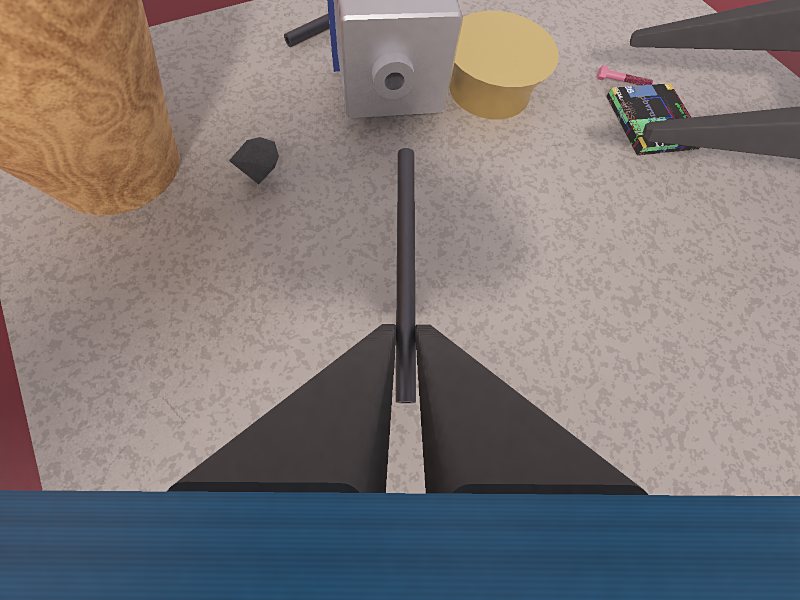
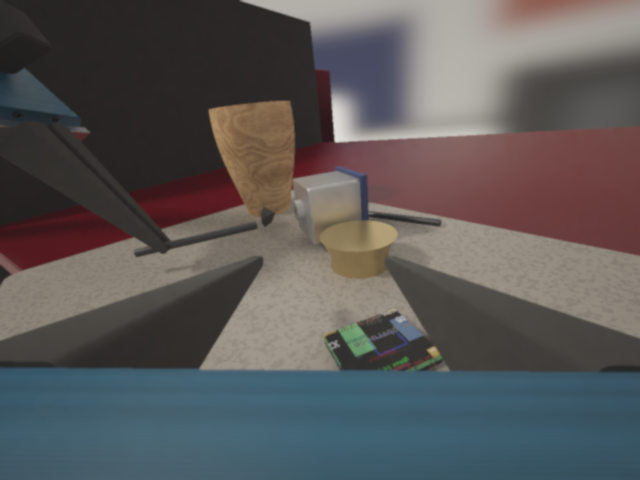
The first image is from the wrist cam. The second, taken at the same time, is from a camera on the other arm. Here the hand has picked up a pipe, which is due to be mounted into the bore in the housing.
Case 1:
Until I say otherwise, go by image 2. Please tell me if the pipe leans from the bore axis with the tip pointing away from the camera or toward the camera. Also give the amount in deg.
toward, 9.8 degrees
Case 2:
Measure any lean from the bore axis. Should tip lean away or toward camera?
away
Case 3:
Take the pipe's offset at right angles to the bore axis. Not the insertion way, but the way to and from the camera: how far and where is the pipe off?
1.9 mm too far from the camera
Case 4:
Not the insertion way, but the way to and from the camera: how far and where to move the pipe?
1.9 mm closer to the camera
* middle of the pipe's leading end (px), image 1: (406, 153)
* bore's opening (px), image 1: (394, 81)
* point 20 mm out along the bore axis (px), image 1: (401, 115)
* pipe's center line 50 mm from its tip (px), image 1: (405, 263)
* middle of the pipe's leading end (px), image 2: (256, 225)
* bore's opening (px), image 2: (295, 210)
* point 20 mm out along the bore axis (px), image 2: (273, 215)
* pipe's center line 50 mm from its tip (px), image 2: (197, 238)
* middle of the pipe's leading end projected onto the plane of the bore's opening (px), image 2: (296, 216)
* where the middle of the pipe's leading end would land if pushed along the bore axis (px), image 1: (393, 91)
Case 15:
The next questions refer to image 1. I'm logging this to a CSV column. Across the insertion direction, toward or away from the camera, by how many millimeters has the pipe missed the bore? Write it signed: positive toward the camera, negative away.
-5.1
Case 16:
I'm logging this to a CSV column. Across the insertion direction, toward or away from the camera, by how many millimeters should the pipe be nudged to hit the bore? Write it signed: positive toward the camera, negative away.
5.1
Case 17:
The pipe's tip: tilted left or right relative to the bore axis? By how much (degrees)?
right, 9.6 degrees
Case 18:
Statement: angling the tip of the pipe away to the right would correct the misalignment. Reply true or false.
false
